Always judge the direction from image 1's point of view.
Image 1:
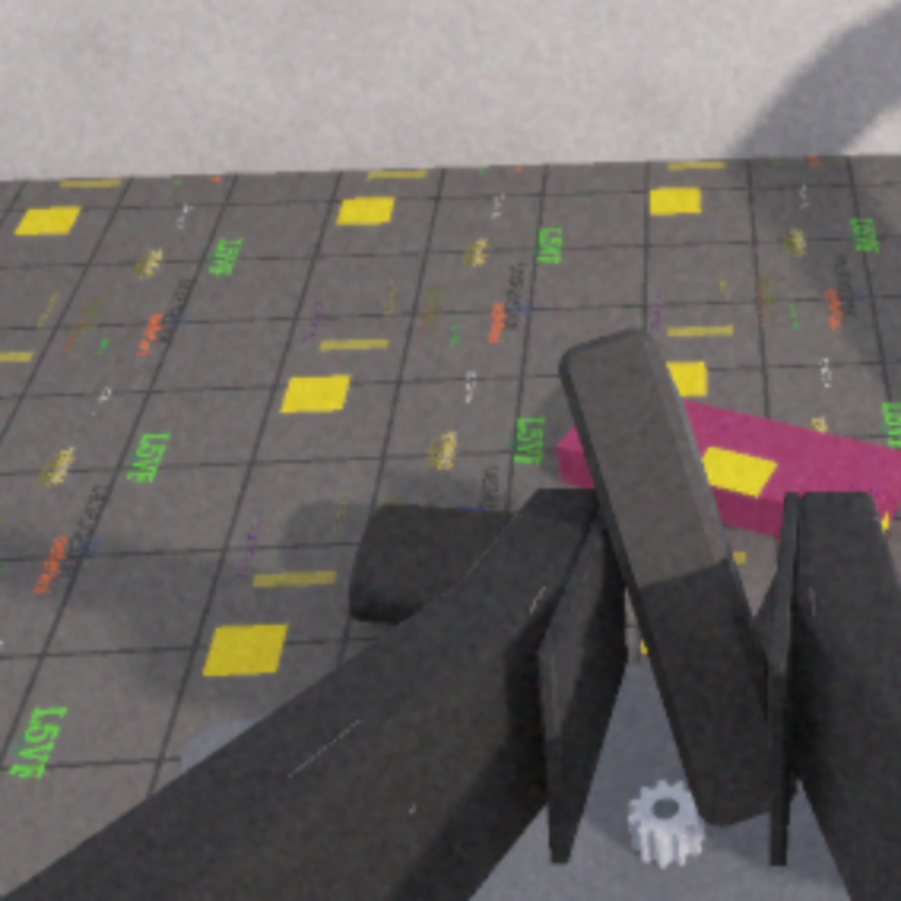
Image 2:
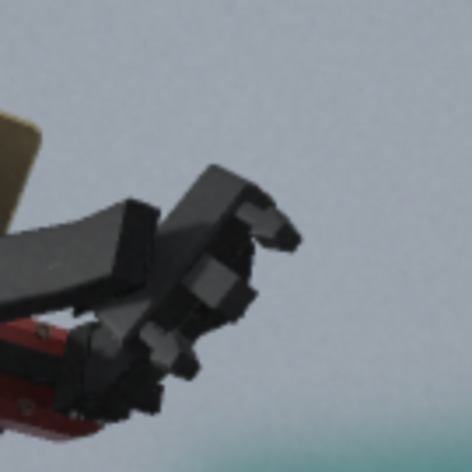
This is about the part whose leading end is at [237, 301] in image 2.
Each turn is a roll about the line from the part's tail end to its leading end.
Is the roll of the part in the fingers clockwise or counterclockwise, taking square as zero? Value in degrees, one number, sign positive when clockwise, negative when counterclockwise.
-18.7
